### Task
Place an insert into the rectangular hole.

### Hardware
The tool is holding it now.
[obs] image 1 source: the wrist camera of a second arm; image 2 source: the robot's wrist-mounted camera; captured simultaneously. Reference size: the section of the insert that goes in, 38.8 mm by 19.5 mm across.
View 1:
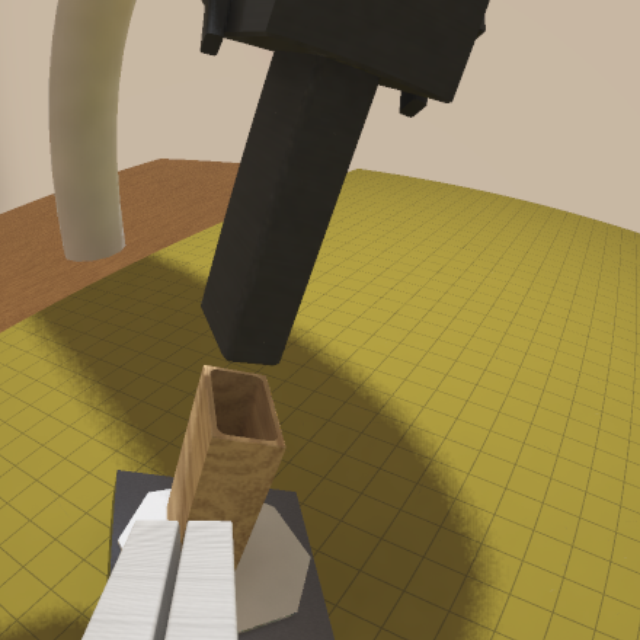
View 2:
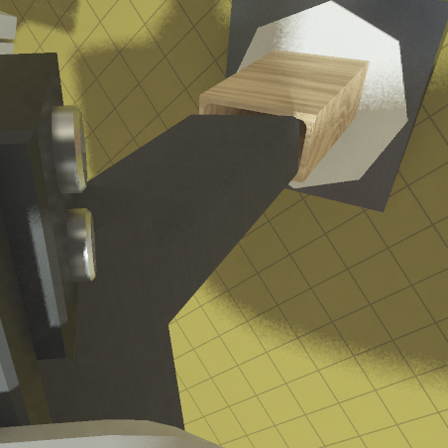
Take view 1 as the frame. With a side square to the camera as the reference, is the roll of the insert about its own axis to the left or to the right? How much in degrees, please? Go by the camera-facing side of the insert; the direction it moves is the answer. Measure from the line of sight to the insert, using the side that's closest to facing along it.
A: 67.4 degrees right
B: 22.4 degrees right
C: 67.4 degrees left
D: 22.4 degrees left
B

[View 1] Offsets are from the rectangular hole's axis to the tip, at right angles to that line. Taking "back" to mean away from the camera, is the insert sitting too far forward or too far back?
too far back

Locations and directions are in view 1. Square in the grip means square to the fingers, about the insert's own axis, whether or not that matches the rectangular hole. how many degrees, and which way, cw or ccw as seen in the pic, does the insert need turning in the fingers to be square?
8.8° cw

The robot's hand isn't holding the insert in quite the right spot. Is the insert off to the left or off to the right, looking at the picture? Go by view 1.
It's off to the left.

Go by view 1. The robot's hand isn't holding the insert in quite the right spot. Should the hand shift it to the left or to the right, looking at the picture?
It should shift it to the right.

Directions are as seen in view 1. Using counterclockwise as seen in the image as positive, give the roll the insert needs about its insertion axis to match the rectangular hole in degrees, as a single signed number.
-8.8

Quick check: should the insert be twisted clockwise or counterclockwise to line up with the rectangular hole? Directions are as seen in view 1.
clockwise
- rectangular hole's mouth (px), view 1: [242, 402]
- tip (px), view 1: [237, 335]
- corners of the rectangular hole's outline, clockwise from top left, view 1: [209, 368], [262, 377], [279, 442], [217, 433]
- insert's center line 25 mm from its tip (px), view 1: [257, 268]
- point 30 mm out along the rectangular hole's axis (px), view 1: [266, 329]
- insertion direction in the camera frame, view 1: [-0.27, 0.77, 0.58]
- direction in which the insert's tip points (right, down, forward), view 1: [-0.27, 0.77, 0.58]
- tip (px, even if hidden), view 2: [241, 144]
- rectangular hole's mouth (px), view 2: [250, 139]
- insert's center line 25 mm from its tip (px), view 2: [207, 173]
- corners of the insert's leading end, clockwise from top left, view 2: [190, 116], [297, 118], [295, 172], [195, 165]
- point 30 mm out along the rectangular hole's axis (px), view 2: [215, 169]
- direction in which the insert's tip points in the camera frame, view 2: [0.53, -0.55, 0.65]
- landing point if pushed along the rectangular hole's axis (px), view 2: [267, 122]
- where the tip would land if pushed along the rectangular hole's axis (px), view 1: [220, 390]

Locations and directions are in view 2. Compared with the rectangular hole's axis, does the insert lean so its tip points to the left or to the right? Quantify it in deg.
0.0 degrees
